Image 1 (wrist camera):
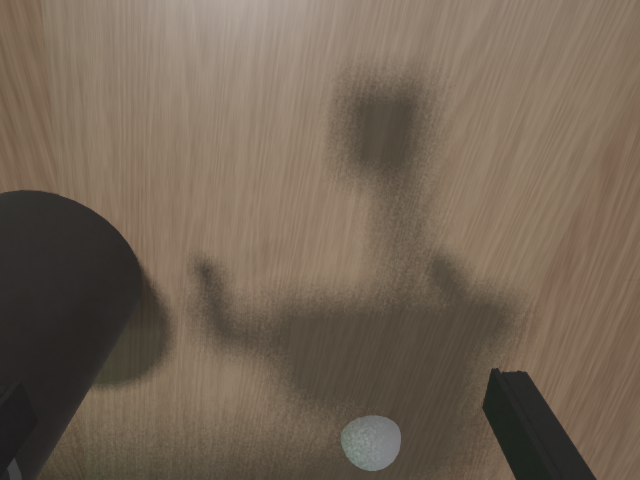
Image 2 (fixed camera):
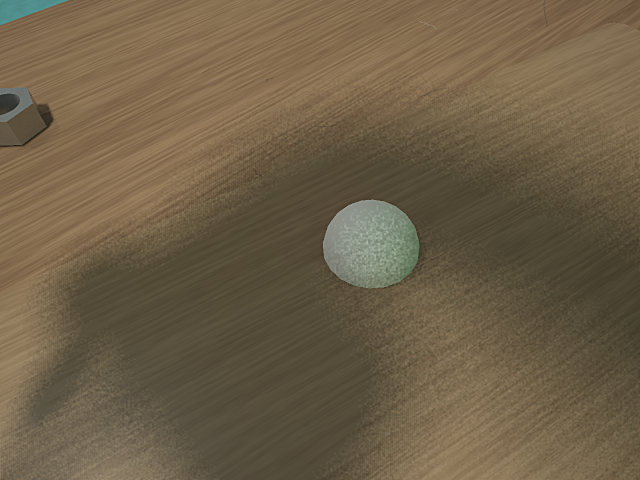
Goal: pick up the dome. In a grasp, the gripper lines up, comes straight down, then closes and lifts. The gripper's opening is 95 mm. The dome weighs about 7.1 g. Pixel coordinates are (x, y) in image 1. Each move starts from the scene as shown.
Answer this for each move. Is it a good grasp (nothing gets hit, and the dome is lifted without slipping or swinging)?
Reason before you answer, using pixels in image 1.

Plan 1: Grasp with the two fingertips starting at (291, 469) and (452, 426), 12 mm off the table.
Way in: clear.
The fingers overlap it by 6 mm from their tips.
They meet a corner or a slope.
That's too steep for friction to hold.
Answer: No

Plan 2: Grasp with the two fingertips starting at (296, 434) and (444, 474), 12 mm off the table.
Way in: clear.
The fingers overlap it by 6 mm from their tips.
They meet a corner or a slope.
That's too steep for friction to hold.
Answer: No
